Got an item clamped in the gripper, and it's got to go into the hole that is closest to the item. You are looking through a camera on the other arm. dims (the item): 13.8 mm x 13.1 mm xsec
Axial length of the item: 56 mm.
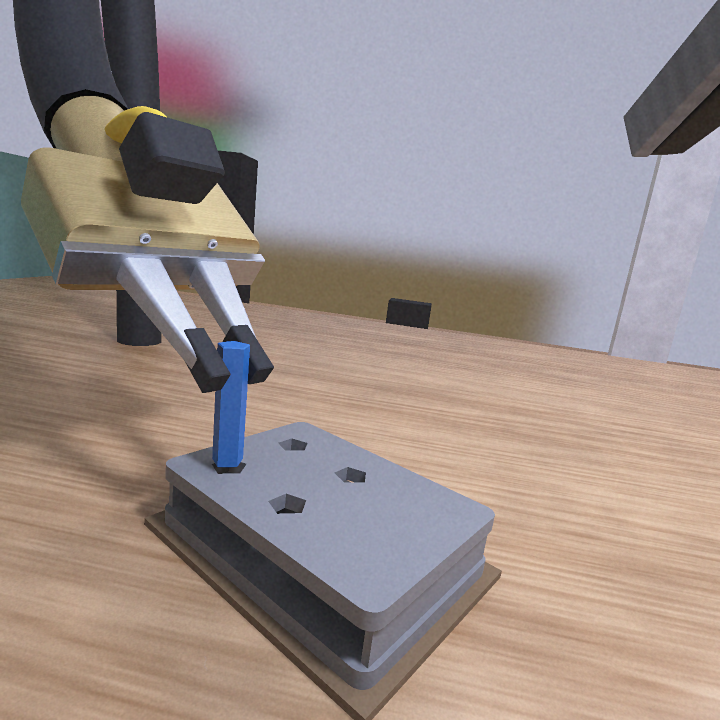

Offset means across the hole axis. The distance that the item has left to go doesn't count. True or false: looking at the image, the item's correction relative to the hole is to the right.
True
